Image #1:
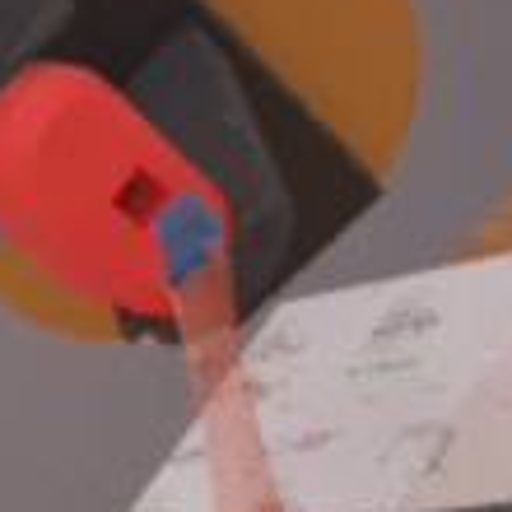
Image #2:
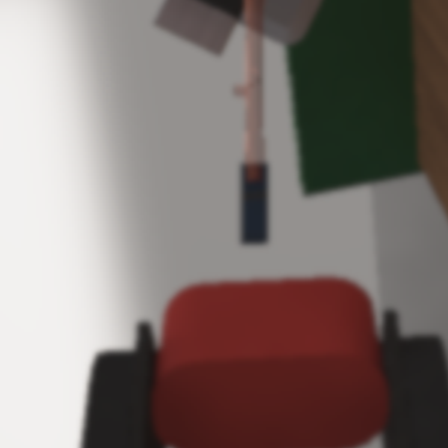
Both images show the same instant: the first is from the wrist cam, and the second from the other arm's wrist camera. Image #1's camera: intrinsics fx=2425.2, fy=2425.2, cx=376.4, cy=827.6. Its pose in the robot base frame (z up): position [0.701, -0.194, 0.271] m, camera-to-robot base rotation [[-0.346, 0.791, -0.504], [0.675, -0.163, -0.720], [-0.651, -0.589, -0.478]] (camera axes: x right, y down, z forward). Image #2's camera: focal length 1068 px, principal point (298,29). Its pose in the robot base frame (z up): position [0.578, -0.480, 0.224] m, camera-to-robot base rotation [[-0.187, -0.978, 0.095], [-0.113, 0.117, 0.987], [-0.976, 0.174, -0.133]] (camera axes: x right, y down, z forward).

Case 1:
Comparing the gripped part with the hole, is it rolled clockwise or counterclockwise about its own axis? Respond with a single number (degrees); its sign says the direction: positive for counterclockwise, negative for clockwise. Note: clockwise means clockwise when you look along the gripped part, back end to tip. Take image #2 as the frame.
2
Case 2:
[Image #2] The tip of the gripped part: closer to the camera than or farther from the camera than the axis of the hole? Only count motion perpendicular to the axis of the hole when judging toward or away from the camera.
closer
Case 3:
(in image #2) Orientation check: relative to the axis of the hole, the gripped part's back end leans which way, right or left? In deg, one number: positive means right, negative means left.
0
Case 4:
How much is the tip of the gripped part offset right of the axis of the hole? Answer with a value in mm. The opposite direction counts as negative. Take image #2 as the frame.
-2.8
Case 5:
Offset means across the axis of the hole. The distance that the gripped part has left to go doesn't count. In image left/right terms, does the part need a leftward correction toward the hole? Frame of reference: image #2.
No
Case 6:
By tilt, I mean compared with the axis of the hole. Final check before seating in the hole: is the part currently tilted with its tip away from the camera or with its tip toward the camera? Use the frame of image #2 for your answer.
It is tilted with its tip 32° away from the camera.
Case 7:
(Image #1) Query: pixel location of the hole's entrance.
(141,198)
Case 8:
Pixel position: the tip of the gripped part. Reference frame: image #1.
(186,214)
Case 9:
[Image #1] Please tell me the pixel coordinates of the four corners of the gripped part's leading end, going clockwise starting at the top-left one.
(153,214), (186,184), (218,213), (185,242)
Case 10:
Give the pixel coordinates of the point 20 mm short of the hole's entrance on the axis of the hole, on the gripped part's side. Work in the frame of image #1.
(254,225)
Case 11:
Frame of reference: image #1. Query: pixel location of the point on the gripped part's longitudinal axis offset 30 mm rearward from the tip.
(230,431)
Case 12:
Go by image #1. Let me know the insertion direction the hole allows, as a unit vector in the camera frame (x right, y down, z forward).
[-0.53, -0.31, 0.79]
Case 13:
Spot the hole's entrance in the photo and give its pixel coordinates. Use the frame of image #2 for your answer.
(277,317)
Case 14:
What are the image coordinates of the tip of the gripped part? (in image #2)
(254,238)
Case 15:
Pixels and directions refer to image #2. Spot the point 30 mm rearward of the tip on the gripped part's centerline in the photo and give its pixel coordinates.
(254,49)
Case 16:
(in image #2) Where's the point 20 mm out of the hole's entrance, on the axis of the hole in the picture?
(275,226)
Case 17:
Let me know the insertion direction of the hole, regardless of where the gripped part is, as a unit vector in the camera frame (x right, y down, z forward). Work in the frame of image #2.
[0.03, 0.37, -0.93]
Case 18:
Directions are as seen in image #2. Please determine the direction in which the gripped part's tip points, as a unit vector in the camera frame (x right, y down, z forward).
[0.03, 0.81, -0.59]
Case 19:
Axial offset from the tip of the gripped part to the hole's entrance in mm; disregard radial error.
14.3 mm
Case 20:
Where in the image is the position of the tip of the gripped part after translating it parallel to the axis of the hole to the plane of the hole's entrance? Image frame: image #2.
(254,305)
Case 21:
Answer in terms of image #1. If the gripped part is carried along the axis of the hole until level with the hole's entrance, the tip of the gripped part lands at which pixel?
(107,195)
